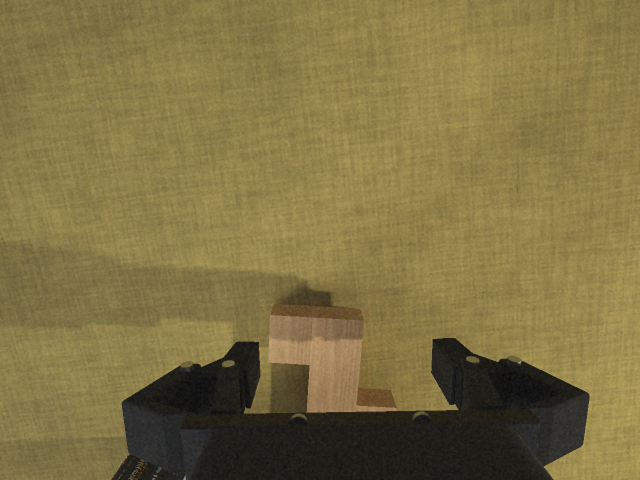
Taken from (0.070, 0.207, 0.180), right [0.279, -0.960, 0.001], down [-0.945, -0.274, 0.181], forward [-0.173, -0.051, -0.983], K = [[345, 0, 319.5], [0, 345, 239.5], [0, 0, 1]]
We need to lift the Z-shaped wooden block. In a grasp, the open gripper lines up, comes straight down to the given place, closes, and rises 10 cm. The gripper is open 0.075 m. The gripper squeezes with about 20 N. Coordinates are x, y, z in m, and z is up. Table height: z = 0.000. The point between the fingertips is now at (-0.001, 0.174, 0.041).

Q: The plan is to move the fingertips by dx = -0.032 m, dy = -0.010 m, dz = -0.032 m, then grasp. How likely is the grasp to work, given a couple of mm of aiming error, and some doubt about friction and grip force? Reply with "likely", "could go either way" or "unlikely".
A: likely

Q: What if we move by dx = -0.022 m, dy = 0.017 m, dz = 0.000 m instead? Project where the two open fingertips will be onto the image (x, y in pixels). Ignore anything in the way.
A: (210, 393) and (378, 390)

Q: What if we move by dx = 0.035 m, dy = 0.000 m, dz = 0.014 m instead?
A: (276, 297) and (474, 293)

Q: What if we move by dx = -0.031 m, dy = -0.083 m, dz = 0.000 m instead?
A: (415, 463) and (576, 461)
